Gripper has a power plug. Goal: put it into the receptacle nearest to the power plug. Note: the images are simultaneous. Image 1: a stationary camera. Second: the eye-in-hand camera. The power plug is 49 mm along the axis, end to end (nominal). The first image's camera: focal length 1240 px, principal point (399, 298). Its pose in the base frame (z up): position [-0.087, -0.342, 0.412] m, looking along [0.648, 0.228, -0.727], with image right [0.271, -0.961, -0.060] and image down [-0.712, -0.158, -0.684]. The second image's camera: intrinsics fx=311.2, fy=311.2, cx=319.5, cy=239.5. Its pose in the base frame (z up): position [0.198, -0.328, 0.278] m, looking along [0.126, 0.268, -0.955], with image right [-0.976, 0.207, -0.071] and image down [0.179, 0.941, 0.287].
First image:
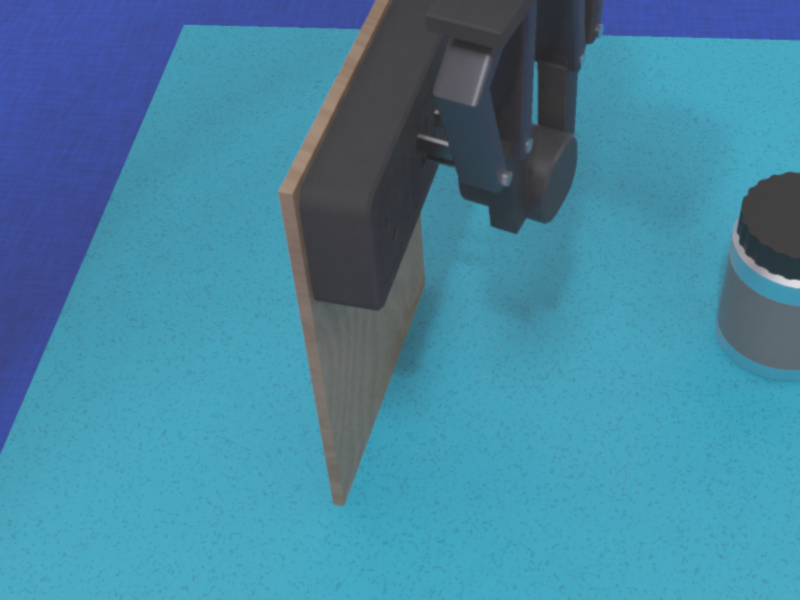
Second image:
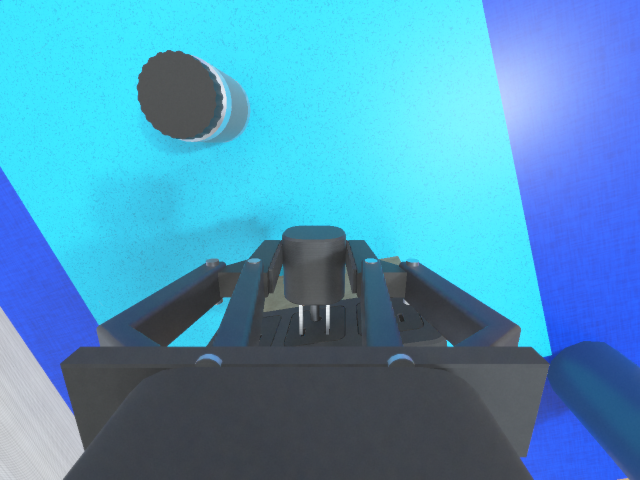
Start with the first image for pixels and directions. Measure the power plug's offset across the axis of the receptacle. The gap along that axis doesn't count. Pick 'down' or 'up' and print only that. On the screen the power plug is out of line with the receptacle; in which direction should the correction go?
down
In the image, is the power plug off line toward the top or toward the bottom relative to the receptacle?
Toward the top
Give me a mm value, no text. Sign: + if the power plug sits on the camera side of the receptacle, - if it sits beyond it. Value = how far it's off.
2.4
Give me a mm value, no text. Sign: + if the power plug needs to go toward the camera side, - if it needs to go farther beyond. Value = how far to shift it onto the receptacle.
-2.4
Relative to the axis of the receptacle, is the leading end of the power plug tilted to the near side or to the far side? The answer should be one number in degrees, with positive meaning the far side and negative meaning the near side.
9
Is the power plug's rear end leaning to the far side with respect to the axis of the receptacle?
no
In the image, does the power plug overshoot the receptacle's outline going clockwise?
No.
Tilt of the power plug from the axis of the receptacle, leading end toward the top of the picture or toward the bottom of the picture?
up
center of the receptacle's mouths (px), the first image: (423, 149)
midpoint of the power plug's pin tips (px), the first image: (427, 141)
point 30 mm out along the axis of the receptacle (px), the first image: (508, 160)
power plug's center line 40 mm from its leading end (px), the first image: (535, 172)
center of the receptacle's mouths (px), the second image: (316, 324)
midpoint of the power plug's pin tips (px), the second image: (314, 325)
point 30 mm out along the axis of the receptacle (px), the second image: (303, 271)
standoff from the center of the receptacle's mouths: 1.6 mm
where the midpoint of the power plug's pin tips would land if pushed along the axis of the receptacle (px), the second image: (315, 328)
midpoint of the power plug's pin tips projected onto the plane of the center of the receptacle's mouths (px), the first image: (422, 140)
